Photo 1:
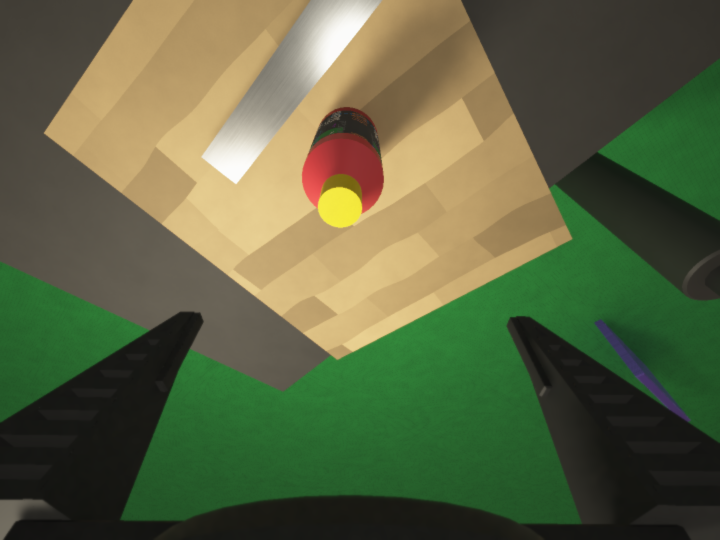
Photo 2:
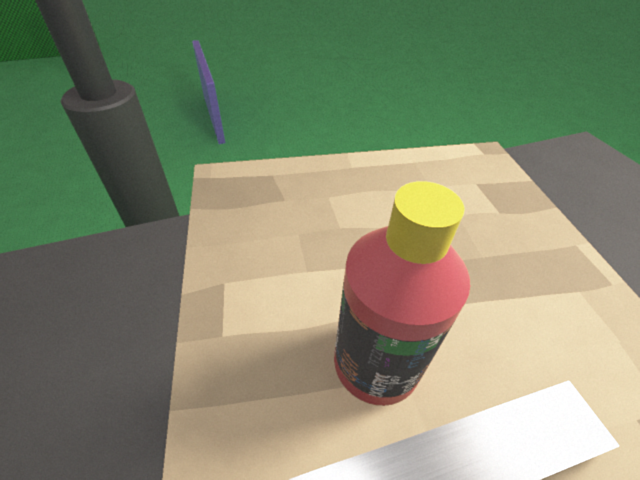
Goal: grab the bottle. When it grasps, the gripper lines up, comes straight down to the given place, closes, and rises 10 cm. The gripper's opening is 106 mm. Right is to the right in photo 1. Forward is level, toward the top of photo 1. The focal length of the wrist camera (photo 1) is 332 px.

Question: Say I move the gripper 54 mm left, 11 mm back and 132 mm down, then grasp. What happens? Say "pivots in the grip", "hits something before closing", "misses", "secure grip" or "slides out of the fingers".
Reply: hits something before closing

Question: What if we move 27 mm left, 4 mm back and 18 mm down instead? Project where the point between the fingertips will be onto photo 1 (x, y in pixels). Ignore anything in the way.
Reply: (288, 293)

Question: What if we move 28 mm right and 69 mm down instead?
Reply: (412, 222)
